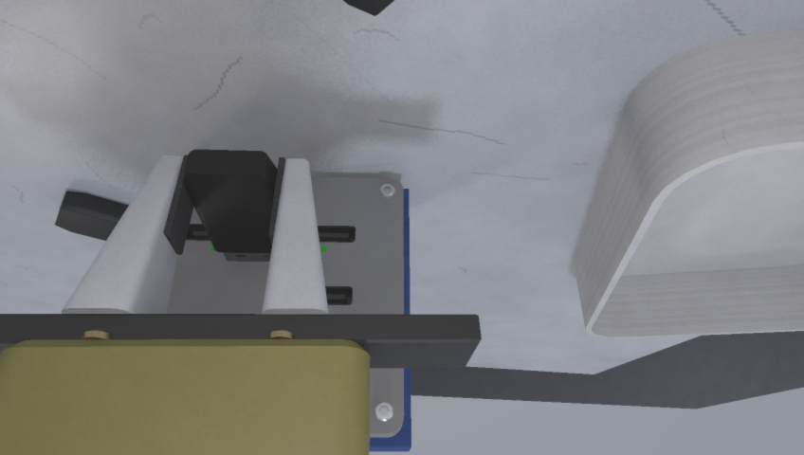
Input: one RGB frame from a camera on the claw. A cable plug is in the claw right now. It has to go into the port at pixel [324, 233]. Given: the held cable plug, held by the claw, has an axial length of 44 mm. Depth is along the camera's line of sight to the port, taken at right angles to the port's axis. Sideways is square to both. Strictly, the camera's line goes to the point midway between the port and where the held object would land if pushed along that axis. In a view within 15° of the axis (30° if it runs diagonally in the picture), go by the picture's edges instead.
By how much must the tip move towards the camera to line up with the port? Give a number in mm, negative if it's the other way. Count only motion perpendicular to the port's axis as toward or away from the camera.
-0.3
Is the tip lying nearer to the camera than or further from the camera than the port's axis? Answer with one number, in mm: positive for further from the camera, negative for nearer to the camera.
-0.3
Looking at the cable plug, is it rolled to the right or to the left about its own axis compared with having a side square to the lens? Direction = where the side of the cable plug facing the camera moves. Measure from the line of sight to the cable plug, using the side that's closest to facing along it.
Left
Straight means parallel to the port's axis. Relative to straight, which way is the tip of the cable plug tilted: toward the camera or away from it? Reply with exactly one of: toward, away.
toward
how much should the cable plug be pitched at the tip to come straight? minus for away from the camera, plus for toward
-3°
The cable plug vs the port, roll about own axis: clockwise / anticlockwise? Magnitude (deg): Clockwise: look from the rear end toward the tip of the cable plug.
Anticlockwise, 1°
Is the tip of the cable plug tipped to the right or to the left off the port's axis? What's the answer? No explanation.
Left
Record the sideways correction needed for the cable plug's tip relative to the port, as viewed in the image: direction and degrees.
Right, 4°
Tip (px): (258, 254)
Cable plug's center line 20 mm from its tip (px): (246, 218)
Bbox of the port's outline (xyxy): [294, 226, 354, 241]
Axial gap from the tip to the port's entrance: 2.0 mm
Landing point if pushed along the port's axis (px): (259, 257)
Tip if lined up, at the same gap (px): (324, 230)
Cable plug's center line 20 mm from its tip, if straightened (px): (242, 223)
